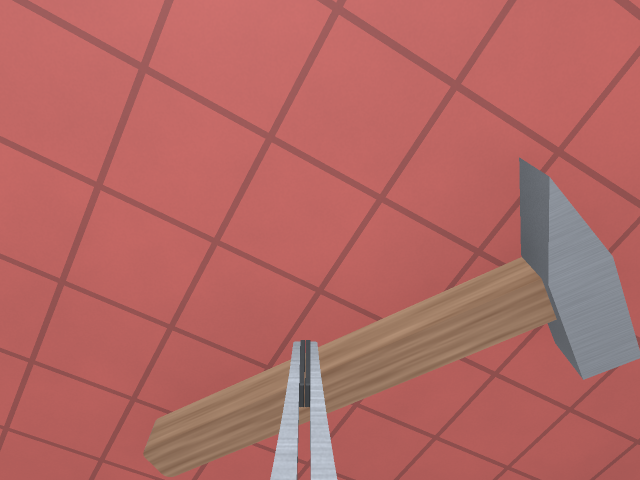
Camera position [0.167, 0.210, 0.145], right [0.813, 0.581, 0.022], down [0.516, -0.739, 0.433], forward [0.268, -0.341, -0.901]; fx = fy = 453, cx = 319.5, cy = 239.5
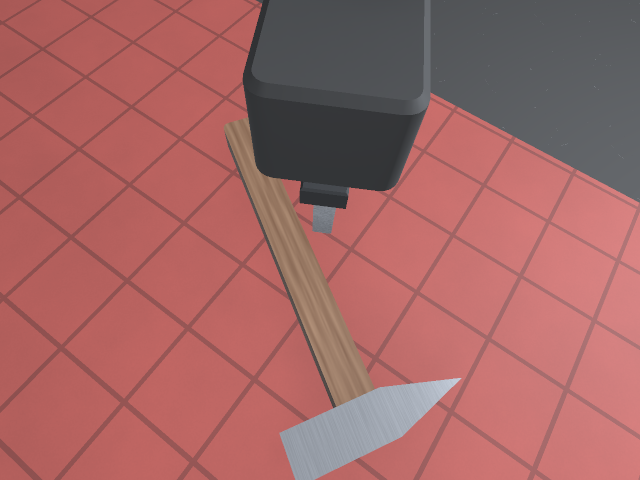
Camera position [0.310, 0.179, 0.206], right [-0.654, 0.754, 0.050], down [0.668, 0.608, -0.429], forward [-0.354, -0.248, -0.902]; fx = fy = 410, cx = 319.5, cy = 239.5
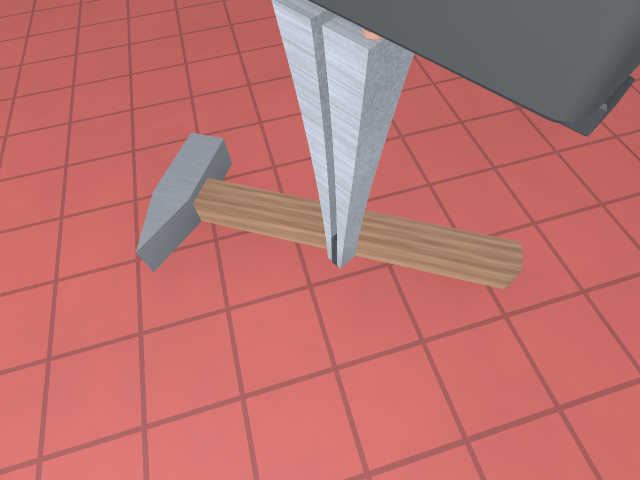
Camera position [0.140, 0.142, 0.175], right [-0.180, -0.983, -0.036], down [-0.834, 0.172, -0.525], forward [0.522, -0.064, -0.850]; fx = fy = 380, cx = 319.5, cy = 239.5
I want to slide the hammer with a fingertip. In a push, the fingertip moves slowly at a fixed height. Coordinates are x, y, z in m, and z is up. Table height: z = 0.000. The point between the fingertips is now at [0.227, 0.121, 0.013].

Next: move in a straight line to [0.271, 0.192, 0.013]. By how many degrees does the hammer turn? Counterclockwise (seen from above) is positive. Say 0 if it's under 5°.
0

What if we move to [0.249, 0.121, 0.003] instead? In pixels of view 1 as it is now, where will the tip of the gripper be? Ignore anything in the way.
[351, 358]
